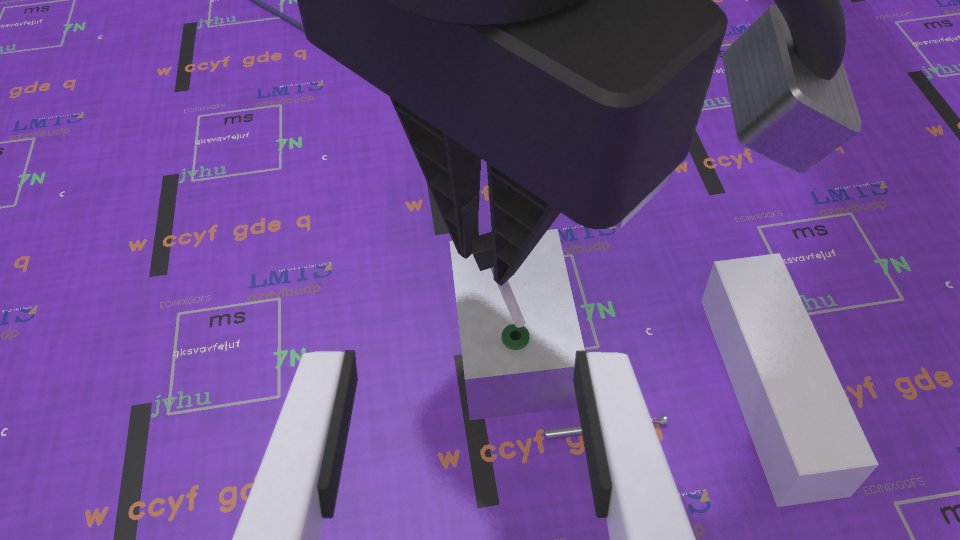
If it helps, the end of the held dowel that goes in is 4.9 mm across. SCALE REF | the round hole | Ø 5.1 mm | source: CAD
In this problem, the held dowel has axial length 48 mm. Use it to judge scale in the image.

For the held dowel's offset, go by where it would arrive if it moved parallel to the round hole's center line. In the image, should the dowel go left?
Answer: Yes

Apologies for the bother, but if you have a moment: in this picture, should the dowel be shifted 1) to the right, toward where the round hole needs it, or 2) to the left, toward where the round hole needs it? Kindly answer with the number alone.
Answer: 2

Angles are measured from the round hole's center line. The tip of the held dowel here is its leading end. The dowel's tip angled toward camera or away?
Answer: toward

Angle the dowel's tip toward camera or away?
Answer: away

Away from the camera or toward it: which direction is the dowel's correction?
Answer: Toward the camera.

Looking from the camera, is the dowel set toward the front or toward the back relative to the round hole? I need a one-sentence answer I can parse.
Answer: It is set toward the back.

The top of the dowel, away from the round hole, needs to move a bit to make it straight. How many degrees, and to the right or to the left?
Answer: 17° to the right

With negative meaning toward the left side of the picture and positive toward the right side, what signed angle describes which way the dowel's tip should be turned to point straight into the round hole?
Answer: -17°
